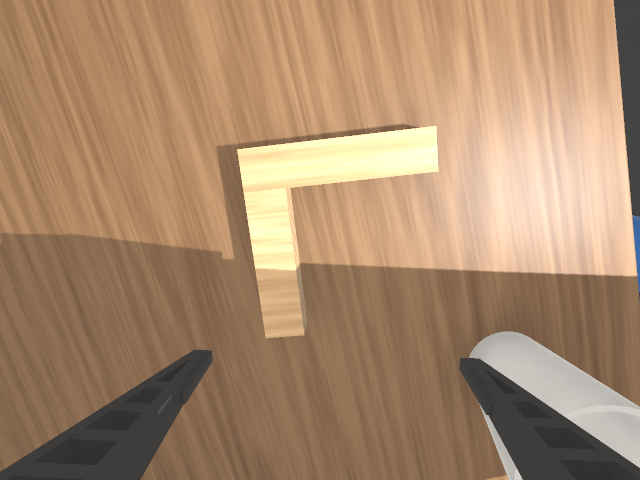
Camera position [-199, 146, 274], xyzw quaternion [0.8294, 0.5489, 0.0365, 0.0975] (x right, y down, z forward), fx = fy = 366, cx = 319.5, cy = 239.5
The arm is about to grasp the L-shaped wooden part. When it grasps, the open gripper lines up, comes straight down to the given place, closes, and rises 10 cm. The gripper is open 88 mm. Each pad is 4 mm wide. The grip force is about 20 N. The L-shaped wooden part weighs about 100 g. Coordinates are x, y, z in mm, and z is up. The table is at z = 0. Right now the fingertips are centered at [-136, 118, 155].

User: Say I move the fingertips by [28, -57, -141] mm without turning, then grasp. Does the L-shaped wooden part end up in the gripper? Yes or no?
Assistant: Yes

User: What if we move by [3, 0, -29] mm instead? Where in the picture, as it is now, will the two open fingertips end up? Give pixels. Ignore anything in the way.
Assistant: [237, 328] and [440, 334]

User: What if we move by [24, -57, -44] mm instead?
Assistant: [161, 389] and [335, 395]

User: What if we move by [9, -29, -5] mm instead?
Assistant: [161, 395] and [389, 403]

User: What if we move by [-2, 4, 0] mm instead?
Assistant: [219, 347] and [468, 354]

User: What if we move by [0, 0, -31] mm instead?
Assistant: [236, 319] and [435, 325]

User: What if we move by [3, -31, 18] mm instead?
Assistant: [114, 423] and [385, 434]
